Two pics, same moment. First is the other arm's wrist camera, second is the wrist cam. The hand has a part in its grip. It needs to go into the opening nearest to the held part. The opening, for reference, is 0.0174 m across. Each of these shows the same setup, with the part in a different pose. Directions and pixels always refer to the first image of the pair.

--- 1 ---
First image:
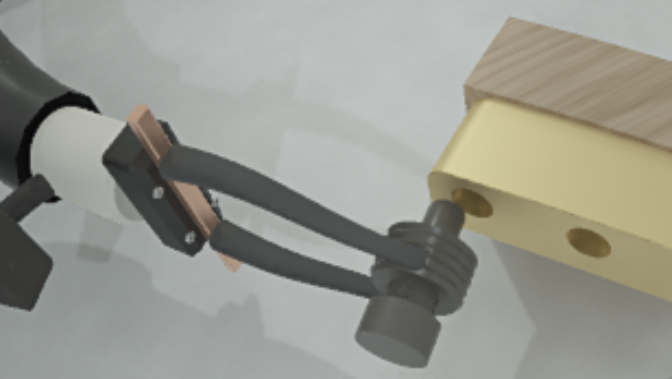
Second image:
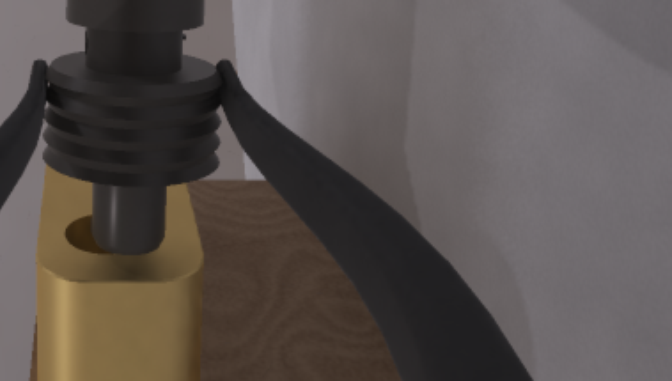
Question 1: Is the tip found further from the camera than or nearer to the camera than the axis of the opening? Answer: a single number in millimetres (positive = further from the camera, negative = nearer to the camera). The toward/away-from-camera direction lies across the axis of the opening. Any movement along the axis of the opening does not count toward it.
7.6
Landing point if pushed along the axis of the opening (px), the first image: [452, 203]

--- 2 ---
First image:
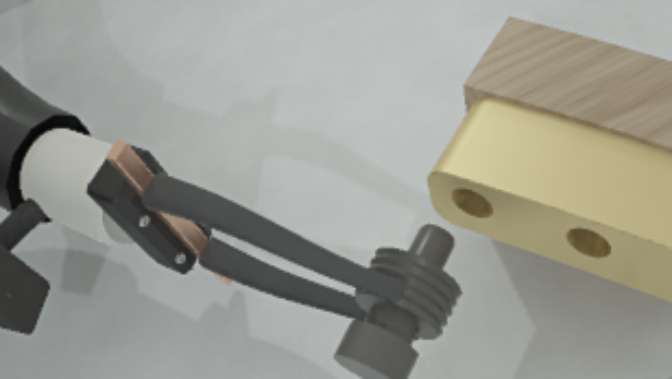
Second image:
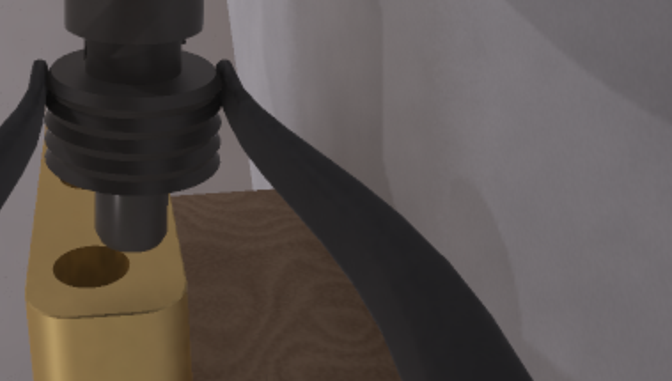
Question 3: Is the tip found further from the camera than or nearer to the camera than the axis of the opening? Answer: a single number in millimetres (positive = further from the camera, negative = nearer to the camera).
12.0
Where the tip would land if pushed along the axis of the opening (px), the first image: [452, 210]

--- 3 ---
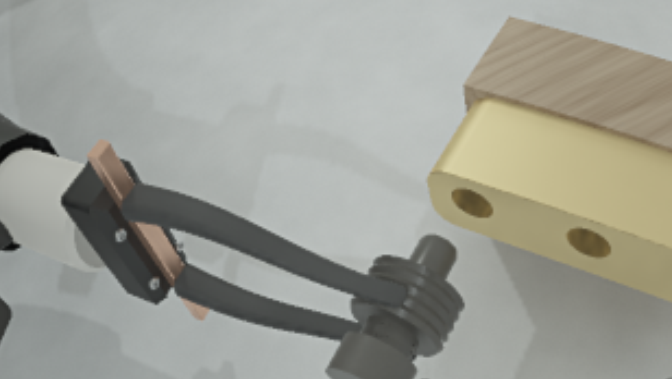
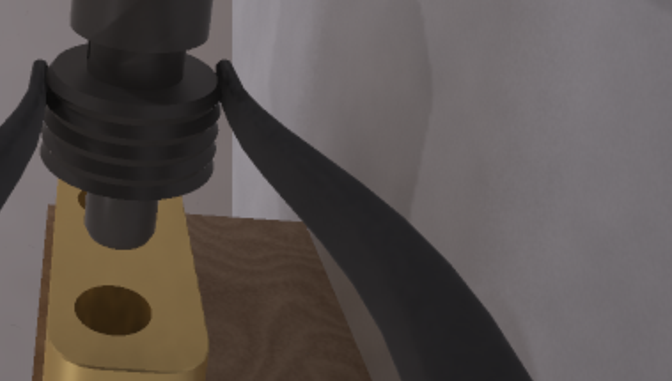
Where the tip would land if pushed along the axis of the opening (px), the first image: [465, 200]
